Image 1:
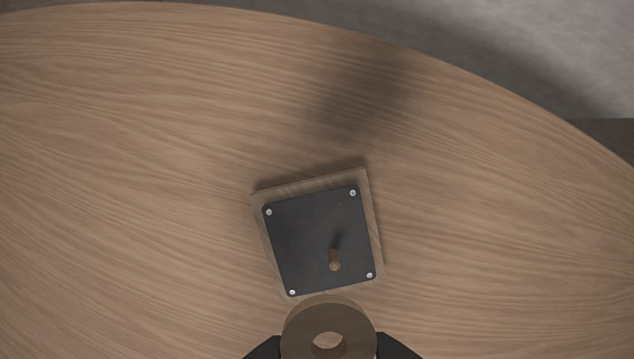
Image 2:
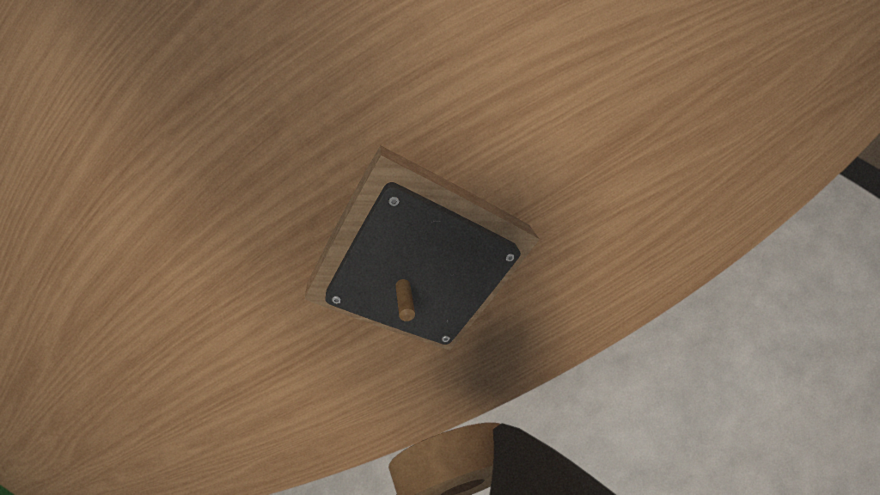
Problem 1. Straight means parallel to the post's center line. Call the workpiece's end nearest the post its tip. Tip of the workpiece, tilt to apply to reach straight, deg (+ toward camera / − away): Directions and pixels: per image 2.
-12°

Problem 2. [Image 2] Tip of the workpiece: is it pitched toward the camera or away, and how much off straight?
Toward, 12°

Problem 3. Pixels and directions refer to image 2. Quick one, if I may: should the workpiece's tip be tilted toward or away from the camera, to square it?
Away

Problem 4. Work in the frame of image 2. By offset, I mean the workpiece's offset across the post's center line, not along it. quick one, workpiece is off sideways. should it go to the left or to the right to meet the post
to the left

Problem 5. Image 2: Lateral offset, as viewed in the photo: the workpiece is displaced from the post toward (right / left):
Right

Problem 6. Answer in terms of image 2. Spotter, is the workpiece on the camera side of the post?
Yes

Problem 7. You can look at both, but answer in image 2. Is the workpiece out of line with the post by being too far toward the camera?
Yes

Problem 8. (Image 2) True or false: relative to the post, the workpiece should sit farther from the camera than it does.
True

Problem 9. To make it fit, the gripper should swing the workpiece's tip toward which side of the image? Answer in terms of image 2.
Right

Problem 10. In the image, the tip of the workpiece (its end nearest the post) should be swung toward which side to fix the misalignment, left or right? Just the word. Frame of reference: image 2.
right
